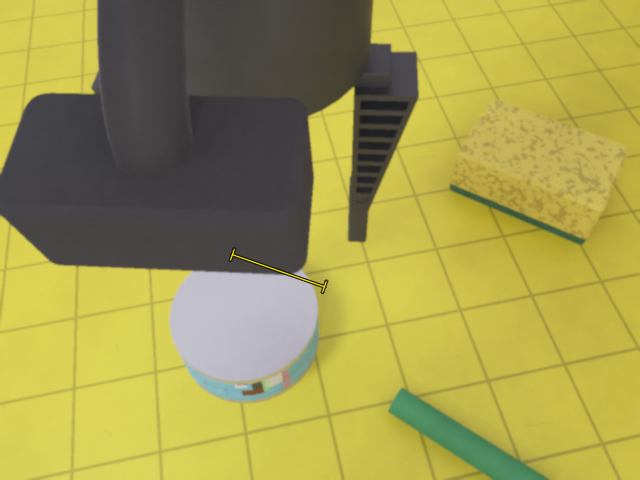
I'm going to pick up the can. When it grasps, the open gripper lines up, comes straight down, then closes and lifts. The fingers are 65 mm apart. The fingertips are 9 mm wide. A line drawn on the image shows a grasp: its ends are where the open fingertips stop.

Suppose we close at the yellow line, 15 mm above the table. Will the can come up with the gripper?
No
